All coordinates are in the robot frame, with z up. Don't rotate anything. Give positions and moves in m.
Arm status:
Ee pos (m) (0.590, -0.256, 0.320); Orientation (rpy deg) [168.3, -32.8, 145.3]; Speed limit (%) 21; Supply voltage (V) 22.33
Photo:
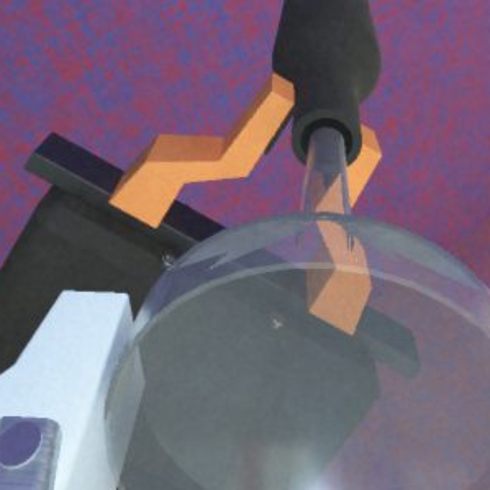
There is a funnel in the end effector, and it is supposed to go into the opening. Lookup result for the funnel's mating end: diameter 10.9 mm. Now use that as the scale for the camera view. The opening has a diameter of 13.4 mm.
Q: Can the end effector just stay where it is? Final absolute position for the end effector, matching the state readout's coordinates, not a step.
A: (0.590, -0.256, 0.320)
